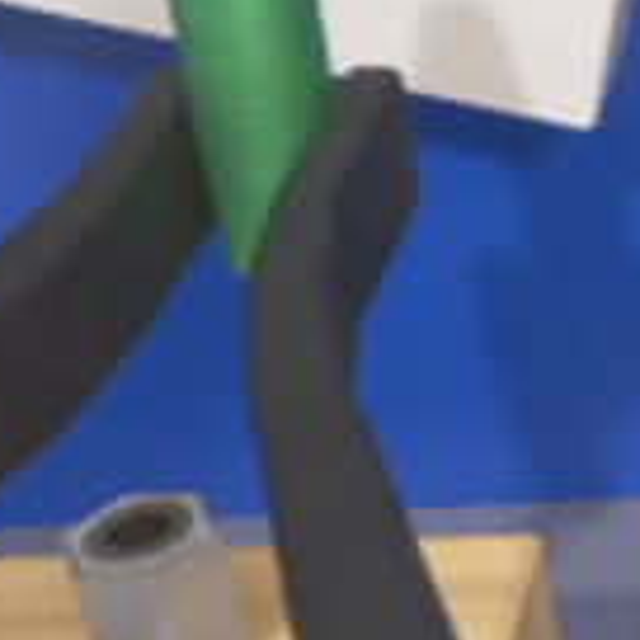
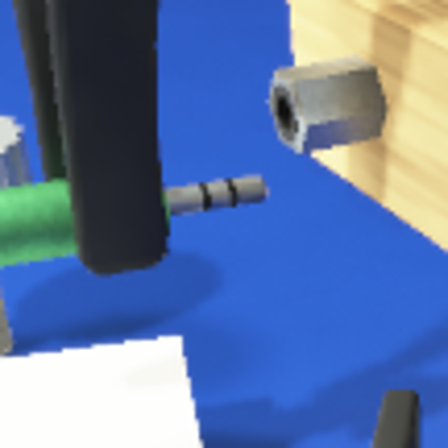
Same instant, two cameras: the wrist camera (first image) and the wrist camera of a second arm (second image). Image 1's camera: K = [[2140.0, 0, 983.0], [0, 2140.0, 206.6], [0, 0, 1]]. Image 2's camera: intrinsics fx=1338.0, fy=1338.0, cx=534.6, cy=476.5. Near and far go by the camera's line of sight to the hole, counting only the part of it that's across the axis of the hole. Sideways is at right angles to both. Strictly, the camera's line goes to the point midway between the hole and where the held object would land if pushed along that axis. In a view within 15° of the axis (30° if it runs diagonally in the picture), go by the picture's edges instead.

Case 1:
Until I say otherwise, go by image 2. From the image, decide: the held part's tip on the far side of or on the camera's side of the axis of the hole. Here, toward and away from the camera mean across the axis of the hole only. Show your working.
Image 2: tip at (263,188), hole at (285,113)
Image 1: tip at (322,416), hole at (137,530)
Let g be the gap along the axis, d the offset away from image 2's camera, and s the offset downward in image 2
s ≈ 8.3 mm
In image 2 it looks 5.0 mm out along the axis: 0.93 g + 0.38 d - 0.01 s = 5.0
In image 1 it looks 13.5 mm across the axis (right is positive): 1.0 d + 0.07 s = 13.5
Solving: g = 0.2 mm, d = 12.9 mm
Answer: Far side

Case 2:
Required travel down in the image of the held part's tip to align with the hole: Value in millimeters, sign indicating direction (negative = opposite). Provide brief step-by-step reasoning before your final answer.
Tip at (263,188), hole at (285,113)
Gap along the axis ≈ 0.2 mm
Pushed straight in, it lands at (265,187)
Its miss has a component of 68.4 px down in the image
Scale that way ≈ 8.26 px/mm
Offset = 68.4 / 8.26 = 8.3 mm
Answer: -8.3

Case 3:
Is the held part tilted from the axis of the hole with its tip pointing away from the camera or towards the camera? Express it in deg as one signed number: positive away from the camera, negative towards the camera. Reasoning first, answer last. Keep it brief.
If it were straight, the held part would be seen about 69° from end-on
It's seen about 71° from end-on
Its rear end leans 71 - 69 = 2° away from the camera, so its tip points towards the camera
Answer: -2

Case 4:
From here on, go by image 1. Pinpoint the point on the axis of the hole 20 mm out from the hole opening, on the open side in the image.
(62,259)

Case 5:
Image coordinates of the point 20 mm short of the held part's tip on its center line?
(275,166)

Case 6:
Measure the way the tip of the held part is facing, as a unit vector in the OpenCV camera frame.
[0.00, 0.87, 0.50]

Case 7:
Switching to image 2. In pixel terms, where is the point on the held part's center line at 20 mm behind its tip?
(110,211)

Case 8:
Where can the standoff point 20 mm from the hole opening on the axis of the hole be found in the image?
(124,146)

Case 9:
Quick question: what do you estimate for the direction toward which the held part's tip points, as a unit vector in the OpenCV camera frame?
[0.85, -0.24, 0.46]

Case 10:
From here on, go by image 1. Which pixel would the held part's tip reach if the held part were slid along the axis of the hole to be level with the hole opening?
(323,419)

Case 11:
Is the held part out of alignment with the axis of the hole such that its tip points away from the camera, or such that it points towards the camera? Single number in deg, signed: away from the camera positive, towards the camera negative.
4
